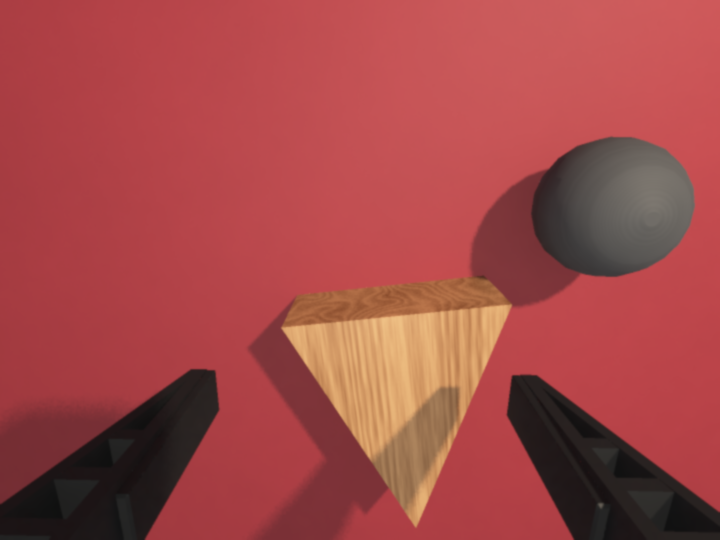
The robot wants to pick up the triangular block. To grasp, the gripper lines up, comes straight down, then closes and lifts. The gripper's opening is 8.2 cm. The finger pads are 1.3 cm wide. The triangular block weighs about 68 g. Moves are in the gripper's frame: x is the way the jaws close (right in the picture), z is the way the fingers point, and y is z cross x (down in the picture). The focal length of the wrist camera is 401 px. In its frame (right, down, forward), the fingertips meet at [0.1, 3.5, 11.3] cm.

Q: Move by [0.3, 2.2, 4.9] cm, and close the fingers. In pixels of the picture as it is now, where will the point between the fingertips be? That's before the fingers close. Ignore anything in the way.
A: [370, 371]

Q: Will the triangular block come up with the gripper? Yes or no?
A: Yes

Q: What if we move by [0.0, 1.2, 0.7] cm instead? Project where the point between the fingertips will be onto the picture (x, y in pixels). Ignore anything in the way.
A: [362, 414]

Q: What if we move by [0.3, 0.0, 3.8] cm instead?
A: [371, 334]
